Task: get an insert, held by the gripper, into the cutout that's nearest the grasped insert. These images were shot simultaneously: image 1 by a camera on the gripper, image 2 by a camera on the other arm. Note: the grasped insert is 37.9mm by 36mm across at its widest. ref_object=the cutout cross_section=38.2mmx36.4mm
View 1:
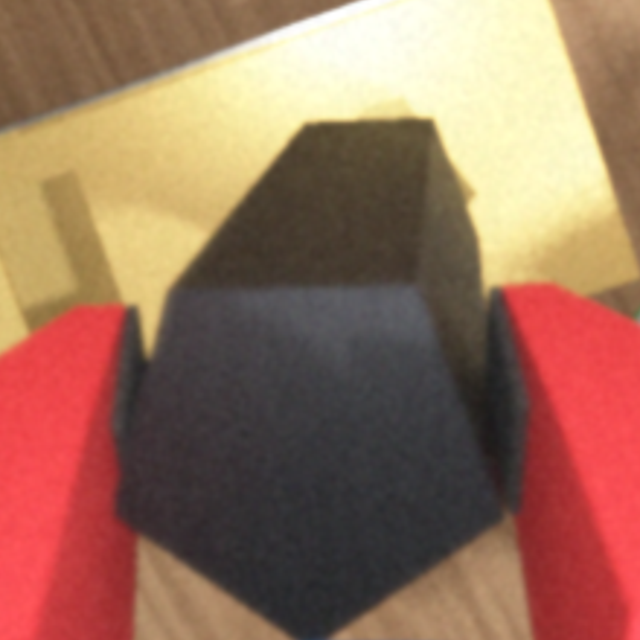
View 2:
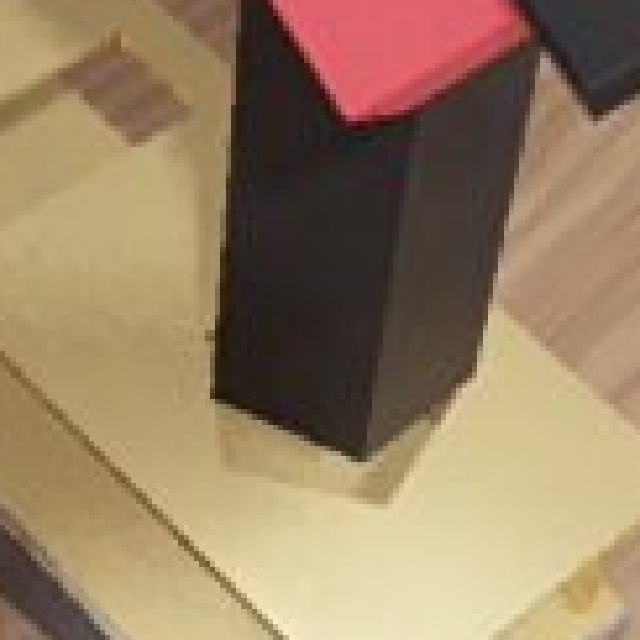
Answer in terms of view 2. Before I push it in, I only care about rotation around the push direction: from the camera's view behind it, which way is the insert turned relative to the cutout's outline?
Clockwise

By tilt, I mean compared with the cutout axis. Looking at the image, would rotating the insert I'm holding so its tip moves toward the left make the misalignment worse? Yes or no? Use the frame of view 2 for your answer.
No

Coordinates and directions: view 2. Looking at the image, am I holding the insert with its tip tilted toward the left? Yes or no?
No

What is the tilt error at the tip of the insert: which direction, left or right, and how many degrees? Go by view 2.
Right, 5°

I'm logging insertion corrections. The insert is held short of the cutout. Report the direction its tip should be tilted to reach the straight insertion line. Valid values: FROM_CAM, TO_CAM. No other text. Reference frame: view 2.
FROM_CAM

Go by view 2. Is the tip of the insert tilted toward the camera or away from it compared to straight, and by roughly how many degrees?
Toward the camera, 3°

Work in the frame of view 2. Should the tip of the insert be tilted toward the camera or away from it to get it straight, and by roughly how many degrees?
Away from the camera, 3°
